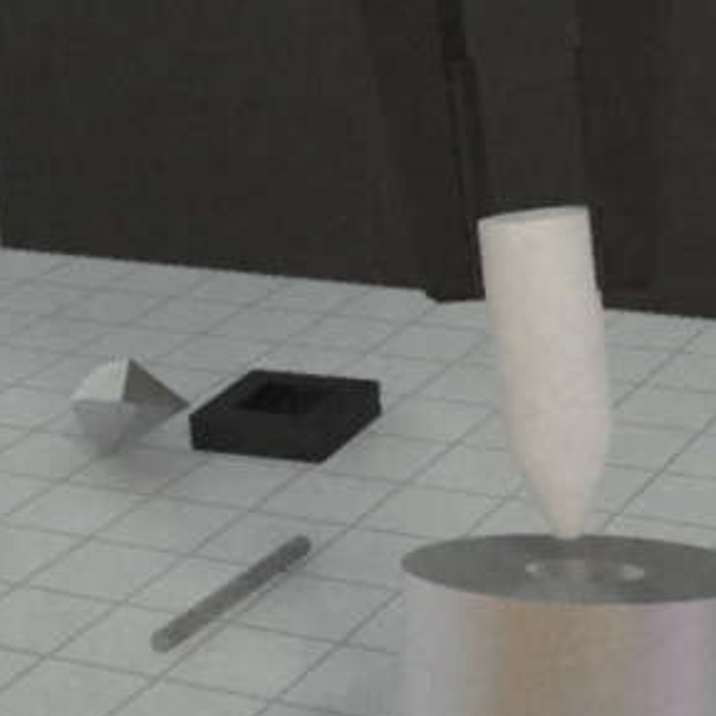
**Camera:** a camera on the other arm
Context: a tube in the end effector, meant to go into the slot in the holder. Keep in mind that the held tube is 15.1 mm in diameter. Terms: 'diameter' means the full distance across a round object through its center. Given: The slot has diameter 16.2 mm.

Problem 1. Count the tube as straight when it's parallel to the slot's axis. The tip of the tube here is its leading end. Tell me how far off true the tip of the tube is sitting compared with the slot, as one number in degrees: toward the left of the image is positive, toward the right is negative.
-8.0°
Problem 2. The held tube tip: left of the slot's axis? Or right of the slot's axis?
Left
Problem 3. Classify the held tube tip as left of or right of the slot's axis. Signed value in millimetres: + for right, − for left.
-2.4
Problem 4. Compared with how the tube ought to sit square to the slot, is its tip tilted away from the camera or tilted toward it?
Away from the camera
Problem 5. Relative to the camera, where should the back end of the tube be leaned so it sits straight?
Away from the camera
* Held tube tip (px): (568,535)
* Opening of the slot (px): (585,570)
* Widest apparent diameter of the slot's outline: 119 px
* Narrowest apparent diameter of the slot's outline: 23 px
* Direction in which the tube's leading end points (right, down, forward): [0.12, 0.96, 0.24]
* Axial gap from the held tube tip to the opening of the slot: 4.3 mm
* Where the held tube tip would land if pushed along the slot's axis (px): (567,566)
